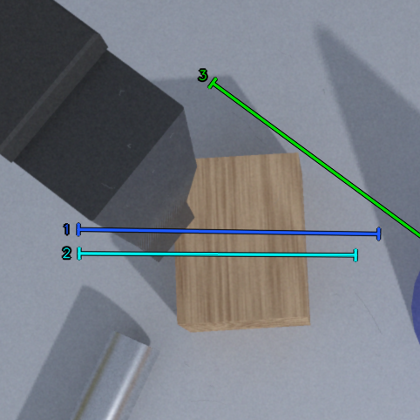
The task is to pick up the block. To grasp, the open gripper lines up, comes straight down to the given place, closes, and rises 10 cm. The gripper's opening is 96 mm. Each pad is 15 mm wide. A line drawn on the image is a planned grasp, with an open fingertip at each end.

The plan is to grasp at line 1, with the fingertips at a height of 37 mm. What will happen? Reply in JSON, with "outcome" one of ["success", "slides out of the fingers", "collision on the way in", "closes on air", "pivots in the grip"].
{"outcome": "closes on air"}
